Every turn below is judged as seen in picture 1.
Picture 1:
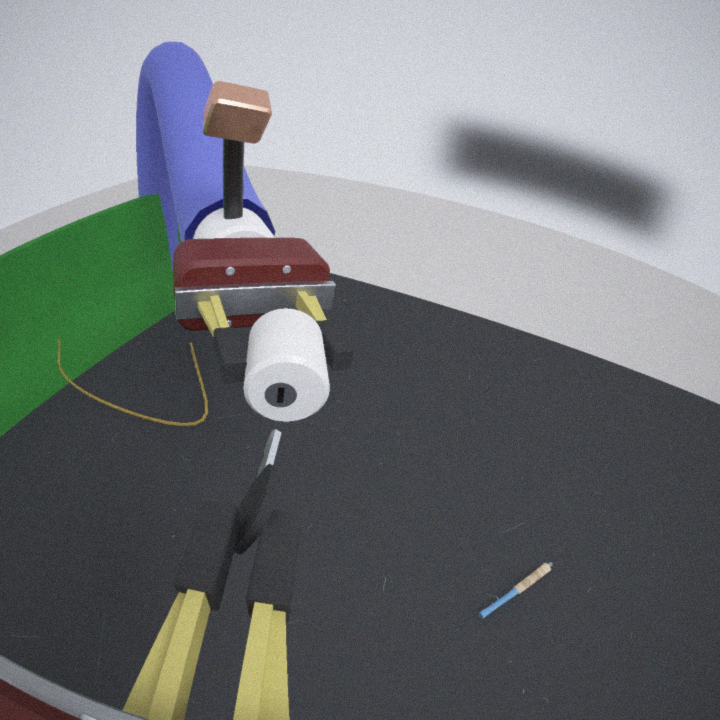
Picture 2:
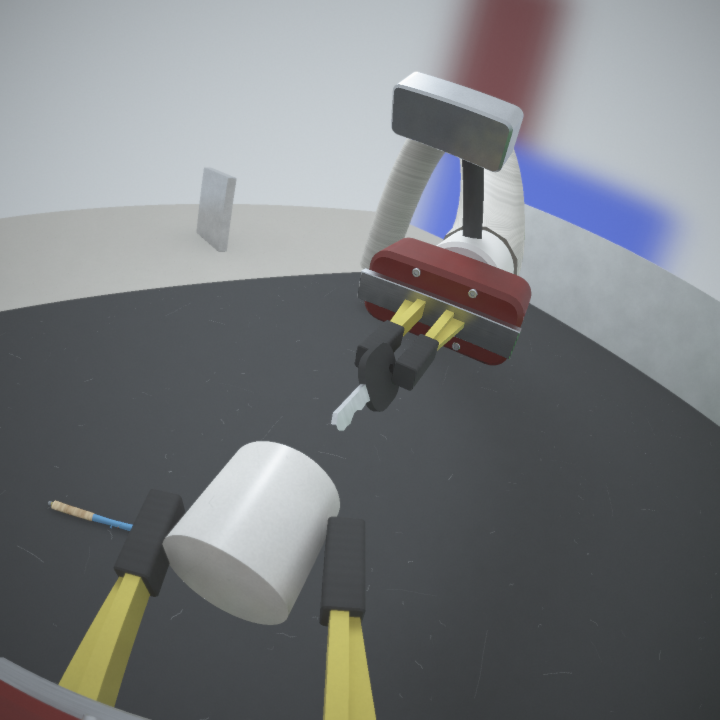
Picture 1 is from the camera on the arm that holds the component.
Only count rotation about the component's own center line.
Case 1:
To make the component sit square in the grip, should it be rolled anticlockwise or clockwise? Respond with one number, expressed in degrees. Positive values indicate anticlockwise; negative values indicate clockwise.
27

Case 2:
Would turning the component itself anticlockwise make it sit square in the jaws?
Yes

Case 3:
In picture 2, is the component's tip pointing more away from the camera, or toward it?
Toward
